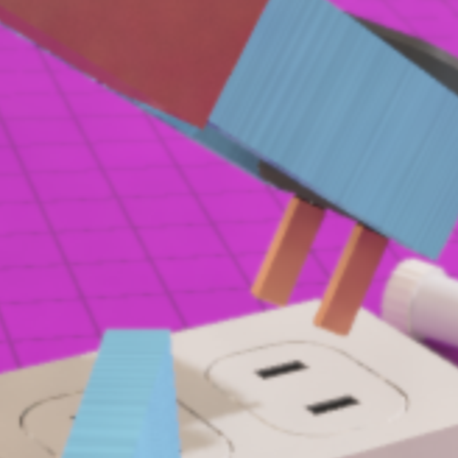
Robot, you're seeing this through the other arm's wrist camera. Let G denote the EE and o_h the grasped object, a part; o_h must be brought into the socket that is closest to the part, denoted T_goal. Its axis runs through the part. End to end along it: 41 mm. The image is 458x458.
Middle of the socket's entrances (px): (306, 387)
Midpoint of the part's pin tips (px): (297, 316)
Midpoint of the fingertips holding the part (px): (383, 160)
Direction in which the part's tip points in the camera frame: [-0.40, 0.91, 0.08]
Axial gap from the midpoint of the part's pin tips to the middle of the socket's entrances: 9.8 mm
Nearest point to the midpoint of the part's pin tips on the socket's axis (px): (309, 323)
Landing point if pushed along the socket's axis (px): (294, 380)
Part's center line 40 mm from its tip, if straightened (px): (311, 37)

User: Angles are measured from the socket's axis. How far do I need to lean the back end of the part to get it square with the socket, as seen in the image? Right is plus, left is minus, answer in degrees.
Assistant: -21°

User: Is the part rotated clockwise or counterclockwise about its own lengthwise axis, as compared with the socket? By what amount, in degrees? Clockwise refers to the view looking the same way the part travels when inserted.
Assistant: Counterclockwise, 8 degrees

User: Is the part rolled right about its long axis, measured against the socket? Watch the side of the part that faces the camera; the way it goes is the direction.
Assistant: Yes

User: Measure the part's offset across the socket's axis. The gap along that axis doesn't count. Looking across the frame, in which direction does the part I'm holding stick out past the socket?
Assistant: To the left.

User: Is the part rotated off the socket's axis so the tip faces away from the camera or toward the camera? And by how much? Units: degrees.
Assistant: Toward, 22 degrees
